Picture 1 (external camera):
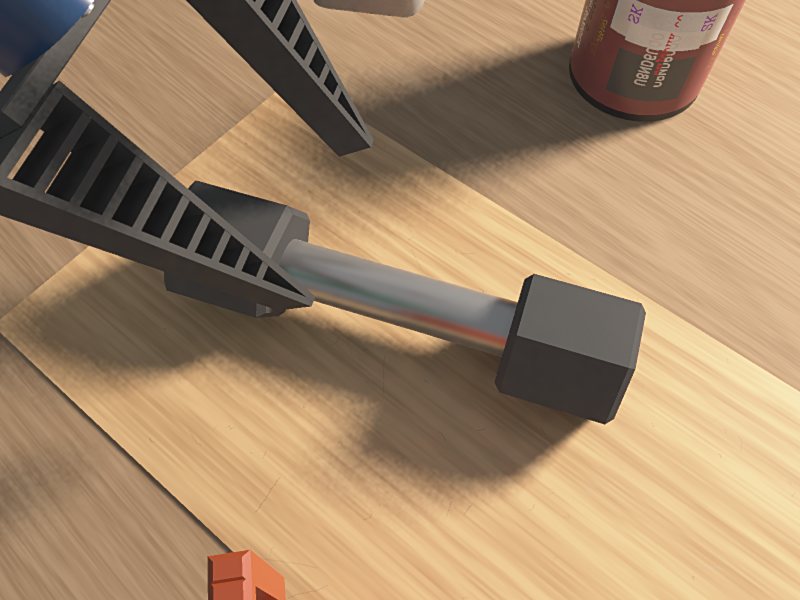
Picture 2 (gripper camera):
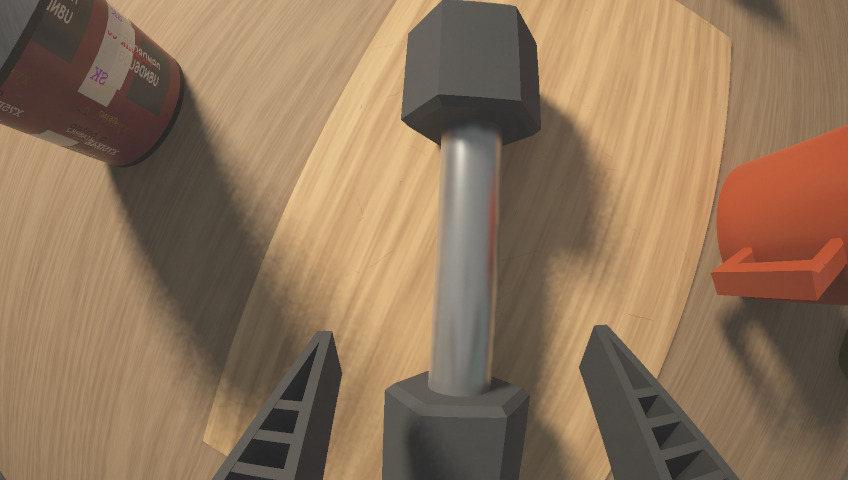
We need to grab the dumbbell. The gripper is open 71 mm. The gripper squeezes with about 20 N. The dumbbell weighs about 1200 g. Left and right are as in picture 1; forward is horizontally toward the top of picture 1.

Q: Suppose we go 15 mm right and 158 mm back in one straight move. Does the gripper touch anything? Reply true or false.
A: true
